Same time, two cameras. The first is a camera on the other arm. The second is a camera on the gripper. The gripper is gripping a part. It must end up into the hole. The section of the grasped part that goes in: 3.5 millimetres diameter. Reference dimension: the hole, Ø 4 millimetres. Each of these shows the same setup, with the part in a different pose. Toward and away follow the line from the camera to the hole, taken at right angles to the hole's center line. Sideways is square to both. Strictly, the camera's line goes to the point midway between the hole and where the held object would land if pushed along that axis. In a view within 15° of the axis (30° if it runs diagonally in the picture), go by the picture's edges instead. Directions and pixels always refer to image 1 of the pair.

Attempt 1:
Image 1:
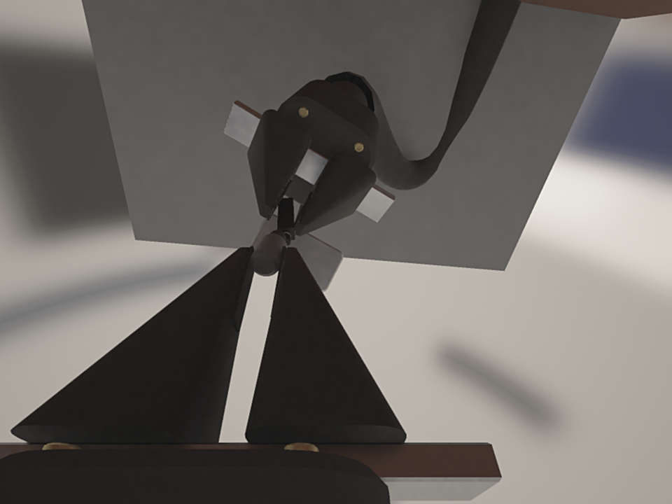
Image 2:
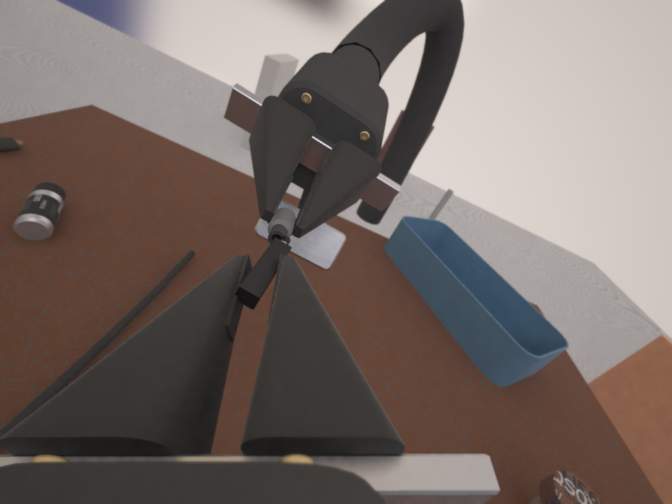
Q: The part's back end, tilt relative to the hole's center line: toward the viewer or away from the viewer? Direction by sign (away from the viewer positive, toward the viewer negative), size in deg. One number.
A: -8

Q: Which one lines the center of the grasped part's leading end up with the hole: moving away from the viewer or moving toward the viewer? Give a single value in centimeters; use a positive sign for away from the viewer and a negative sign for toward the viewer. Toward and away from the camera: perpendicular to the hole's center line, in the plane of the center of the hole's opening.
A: 0.0

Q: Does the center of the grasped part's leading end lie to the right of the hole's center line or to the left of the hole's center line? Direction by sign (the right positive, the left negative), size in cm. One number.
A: 0.4

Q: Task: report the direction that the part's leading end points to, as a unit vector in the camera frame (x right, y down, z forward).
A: [0.12, 0.56, -0.82]

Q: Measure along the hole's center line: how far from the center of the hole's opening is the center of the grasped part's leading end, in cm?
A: 0.1 cm

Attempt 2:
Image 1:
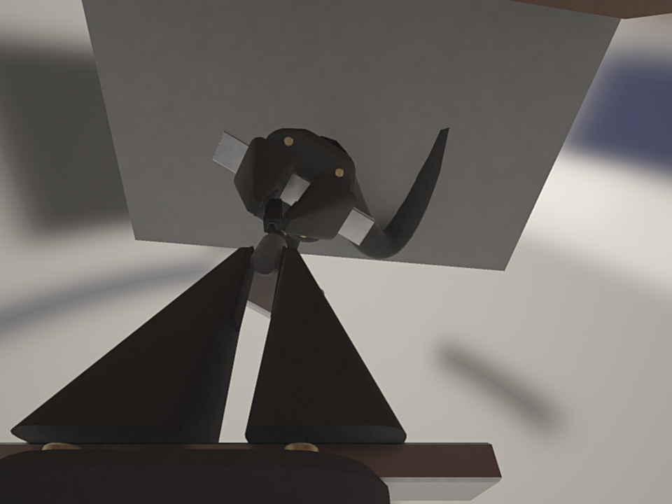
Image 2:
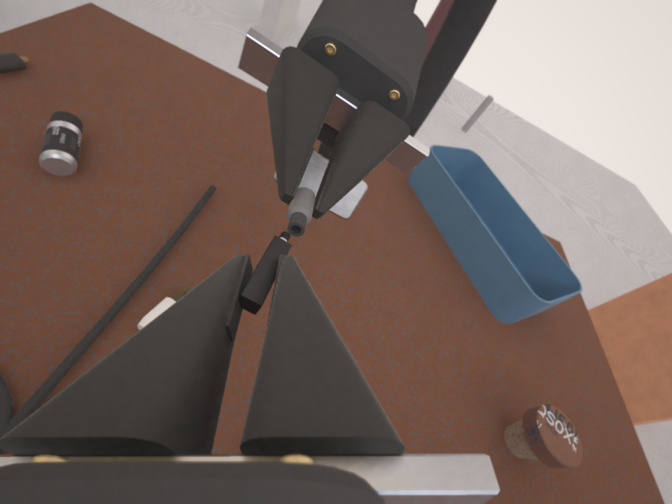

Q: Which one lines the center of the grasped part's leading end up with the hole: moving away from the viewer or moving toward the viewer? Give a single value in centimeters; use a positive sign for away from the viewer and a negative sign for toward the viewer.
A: 0.0

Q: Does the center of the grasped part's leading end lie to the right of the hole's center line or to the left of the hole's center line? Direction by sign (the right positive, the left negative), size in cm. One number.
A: -0.3

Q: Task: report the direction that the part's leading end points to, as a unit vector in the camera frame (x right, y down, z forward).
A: [0.13, 0.43, -0.89]

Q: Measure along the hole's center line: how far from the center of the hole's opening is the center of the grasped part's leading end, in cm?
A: 0.3 cm
